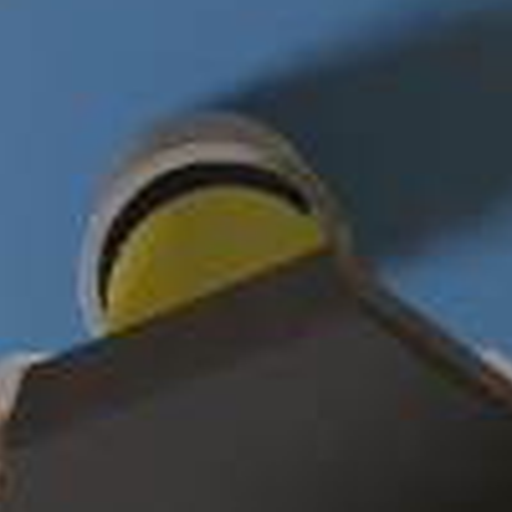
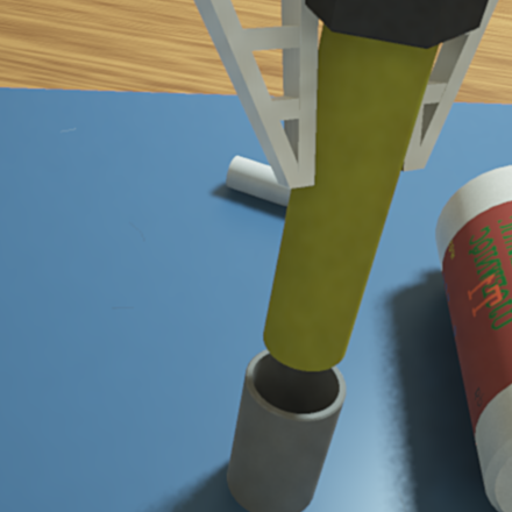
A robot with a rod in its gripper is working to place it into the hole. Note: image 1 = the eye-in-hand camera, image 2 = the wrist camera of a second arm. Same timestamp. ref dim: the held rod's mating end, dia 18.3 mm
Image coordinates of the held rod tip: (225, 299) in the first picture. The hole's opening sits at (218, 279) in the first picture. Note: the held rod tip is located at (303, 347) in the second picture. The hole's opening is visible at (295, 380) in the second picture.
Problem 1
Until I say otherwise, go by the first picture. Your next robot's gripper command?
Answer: It's lined up and straight, so guide it straight in.

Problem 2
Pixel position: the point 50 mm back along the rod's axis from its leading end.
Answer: (257, 443)

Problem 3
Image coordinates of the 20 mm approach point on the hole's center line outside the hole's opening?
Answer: (226, 319)

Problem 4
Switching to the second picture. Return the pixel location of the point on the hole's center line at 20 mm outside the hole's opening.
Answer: (312, 314)

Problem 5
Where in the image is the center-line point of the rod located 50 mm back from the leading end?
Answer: (354, 140)

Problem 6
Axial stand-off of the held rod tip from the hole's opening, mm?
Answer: 10.6 mm

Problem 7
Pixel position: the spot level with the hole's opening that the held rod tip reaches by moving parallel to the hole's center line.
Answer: (294, 380)

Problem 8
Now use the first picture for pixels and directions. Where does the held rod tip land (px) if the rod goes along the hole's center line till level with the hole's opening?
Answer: (221, 279)
